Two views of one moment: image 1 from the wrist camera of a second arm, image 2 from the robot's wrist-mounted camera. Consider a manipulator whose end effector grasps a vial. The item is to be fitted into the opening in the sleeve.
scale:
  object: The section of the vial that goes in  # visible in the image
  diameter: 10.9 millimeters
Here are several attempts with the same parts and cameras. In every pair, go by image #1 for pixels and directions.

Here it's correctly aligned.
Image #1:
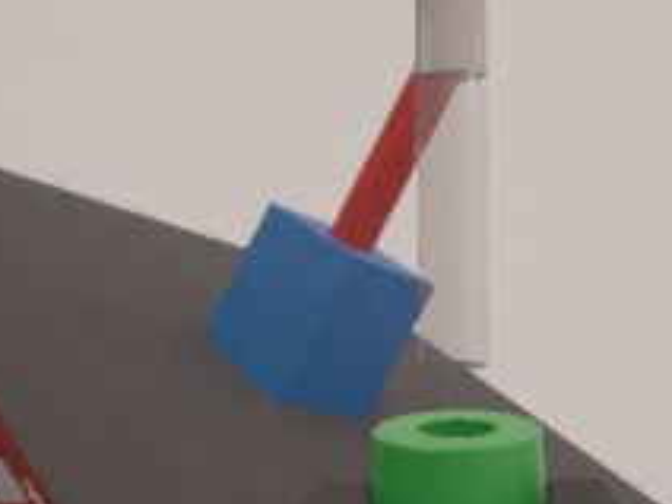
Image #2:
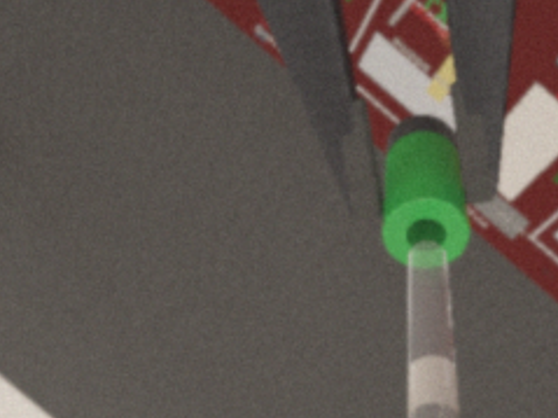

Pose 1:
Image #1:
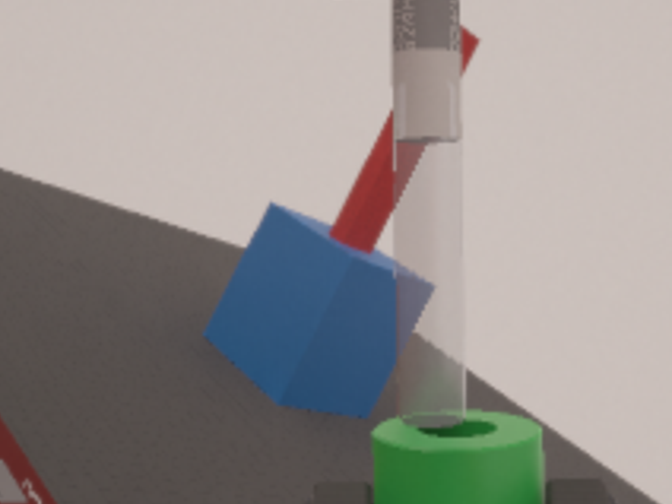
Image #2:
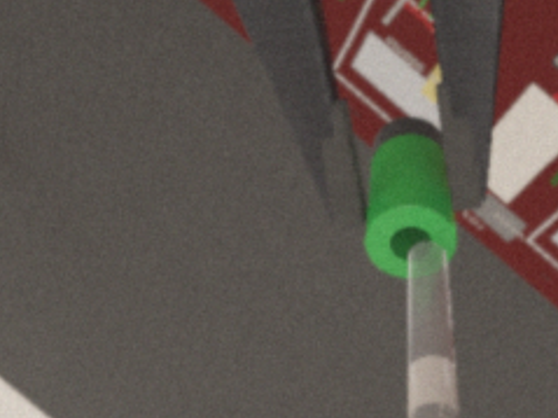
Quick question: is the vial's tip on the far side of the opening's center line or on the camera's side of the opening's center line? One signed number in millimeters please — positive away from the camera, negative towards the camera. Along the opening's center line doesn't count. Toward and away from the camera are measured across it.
4.6
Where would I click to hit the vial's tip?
(432, 420)
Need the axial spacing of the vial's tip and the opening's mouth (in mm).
0.2 mm

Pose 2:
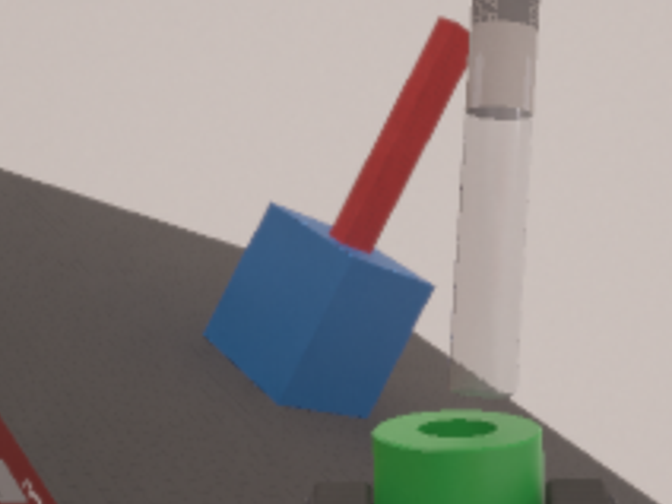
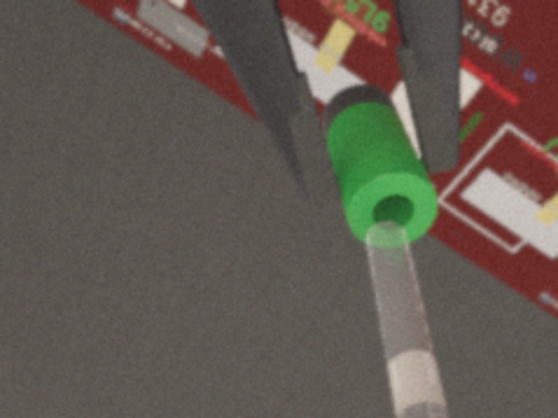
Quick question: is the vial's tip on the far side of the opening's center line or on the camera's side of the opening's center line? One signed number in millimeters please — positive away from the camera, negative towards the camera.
3.2
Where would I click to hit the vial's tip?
(482, 393)
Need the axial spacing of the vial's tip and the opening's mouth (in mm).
4.7 mm

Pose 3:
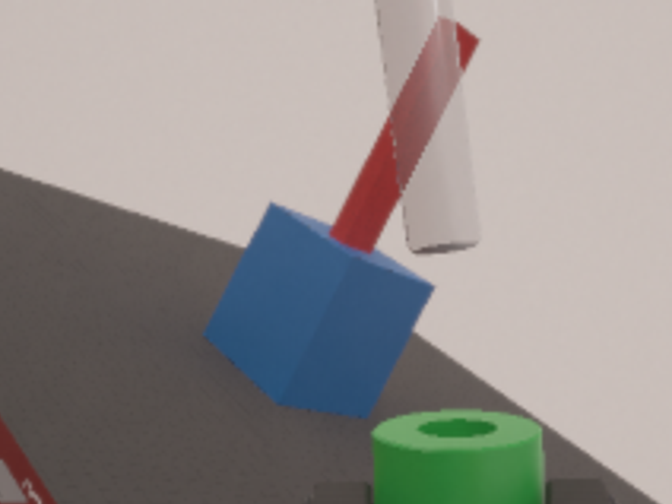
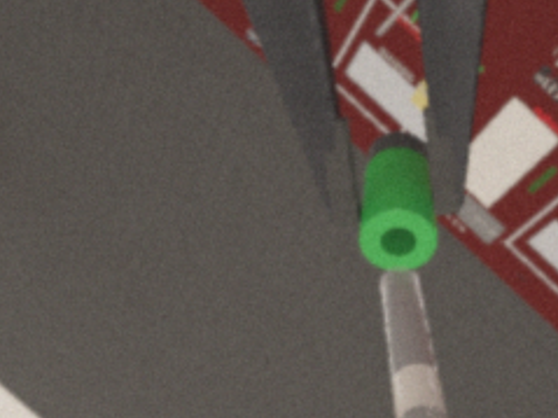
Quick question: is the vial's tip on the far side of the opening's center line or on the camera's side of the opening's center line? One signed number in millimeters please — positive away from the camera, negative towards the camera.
-6.7
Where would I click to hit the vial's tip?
(445, 248)
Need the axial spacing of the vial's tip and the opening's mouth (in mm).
27.7 mm

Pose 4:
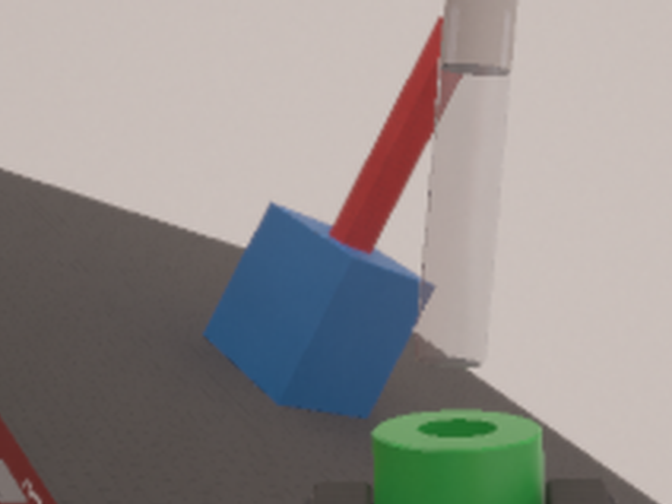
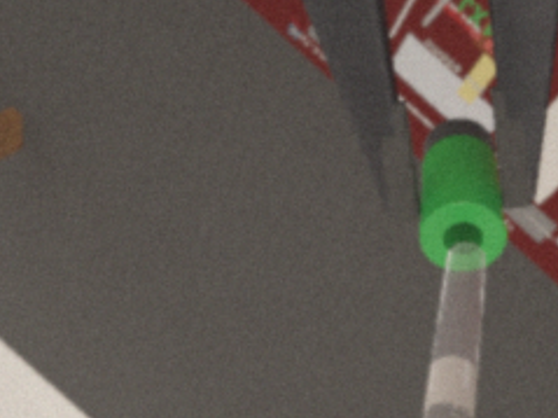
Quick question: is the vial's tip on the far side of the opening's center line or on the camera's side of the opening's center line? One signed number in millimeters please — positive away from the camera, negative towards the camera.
-1.5
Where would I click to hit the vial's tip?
(449, 362)
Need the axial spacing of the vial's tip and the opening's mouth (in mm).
10.3 mm
